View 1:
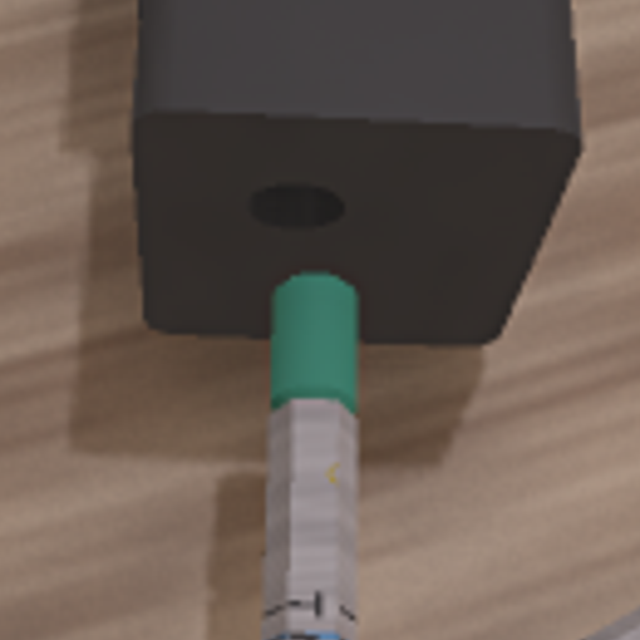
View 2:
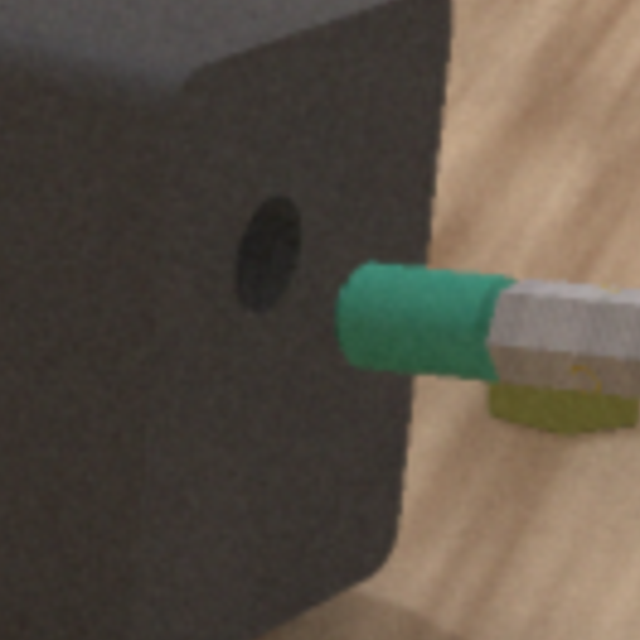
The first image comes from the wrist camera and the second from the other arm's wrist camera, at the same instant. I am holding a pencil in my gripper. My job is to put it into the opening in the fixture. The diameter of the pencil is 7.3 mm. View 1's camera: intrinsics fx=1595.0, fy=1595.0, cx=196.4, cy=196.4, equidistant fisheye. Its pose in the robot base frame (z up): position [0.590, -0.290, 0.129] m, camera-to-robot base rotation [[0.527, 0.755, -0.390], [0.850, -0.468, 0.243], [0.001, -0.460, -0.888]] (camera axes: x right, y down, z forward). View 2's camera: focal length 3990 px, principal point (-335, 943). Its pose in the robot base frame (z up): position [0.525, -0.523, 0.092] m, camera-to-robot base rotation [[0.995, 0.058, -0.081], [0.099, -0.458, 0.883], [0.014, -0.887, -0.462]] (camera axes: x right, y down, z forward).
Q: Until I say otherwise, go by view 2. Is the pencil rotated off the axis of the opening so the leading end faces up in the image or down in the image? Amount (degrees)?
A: down, 7.1°
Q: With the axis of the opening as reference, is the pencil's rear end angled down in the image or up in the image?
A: up
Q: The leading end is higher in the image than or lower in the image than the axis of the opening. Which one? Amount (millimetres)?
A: lower, 3 mm
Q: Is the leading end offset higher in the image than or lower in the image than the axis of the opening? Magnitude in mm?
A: lower, 3 mm
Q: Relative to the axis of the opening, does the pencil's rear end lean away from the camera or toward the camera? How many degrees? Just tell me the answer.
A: toward, 2.8°
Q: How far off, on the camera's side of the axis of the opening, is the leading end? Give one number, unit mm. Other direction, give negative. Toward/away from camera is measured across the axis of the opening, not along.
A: -3
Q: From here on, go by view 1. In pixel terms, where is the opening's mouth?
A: (295, 207)
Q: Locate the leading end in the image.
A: (315, 288)
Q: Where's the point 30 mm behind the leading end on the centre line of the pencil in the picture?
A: (309, 614)
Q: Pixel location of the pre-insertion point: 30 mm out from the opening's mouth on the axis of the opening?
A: (285, 544)
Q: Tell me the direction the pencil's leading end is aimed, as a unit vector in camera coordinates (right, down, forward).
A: [0.05, -0.82, 0.57]
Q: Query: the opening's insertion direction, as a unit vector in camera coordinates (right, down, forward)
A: [0.05, -0.89, 0.46]
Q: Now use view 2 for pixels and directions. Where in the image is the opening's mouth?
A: (268, 255)
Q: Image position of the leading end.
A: (354, 314)
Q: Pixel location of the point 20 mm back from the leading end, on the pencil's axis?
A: (612, 340)
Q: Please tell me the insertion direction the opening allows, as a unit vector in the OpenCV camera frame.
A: [-0.76, -0.31, 0.57]
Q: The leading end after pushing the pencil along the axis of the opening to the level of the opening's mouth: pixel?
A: (280, 295)
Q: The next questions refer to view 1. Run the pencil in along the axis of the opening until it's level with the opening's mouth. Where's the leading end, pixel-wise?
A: (316, 226)
